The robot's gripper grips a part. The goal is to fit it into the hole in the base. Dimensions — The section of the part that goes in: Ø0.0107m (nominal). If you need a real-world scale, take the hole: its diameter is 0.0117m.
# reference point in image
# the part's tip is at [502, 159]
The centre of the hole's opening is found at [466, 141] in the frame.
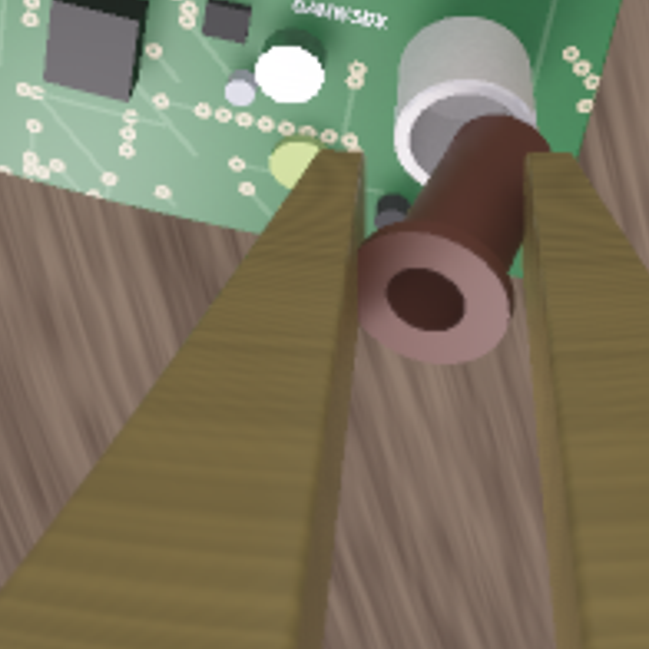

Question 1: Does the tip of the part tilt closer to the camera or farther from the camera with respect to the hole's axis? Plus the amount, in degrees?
Farther, 3°

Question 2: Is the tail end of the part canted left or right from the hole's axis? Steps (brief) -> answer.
Tip at [502, 159]
20 mm back along its center line: [444, 265]
If it were straight, that would be at [509, 277]
The difference has a component of 64.7 px left
At about 11.52 px/mm, that's 64.7 / 11.52 = 5.6 mm
Its tail end leans asin(5.6 / 20) = 16° that way, so its tip points right
Final answer: Left
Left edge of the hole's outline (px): [408, 143]
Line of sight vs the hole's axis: 32°
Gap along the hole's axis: 3.1 mm
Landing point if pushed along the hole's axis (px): [501, 143]
